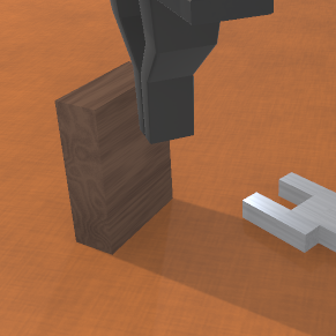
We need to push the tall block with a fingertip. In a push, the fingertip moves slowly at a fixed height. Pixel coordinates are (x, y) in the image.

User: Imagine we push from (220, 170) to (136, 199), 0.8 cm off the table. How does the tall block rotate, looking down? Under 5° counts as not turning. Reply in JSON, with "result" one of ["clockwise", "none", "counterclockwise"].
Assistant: {"result": "counterclockwise"}
